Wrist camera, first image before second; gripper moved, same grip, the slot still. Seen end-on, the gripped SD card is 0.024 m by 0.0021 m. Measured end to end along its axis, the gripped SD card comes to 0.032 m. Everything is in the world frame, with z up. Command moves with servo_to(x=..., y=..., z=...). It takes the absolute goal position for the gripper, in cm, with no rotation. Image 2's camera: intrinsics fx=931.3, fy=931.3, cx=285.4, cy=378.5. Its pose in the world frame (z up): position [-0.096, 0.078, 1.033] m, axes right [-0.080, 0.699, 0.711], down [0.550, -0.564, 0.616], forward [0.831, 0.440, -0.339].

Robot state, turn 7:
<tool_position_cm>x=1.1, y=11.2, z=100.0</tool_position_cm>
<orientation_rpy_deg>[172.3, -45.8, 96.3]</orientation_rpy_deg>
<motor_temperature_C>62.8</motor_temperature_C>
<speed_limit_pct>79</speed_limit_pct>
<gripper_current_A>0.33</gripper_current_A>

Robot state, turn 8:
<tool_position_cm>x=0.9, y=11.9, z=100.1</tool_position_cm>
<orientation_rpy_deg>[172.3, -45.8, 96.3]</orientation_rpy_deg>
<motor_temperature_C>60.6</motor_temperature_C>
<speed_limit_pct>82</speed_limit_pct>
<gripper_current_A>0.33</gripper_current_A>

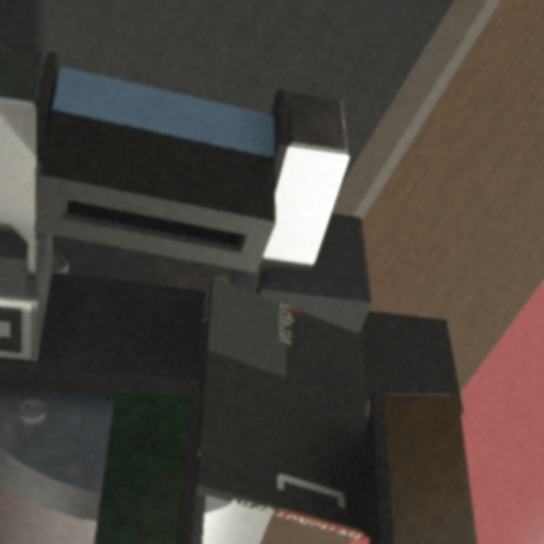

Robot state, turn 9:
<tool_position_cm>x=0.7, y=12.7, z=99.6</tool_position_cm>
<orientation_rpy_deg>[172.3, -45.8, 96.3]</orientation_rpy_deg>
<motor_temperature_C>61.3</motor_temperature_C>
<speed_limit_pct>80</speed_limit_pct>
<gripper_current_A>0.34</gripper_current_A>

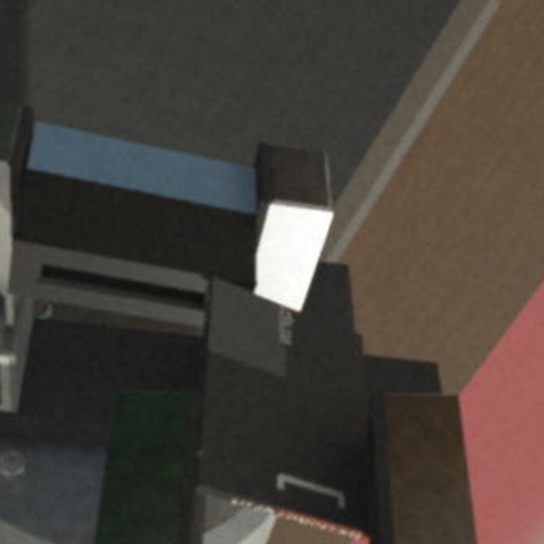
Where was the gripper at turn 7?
x=1.1, y=11.2, z=100.0
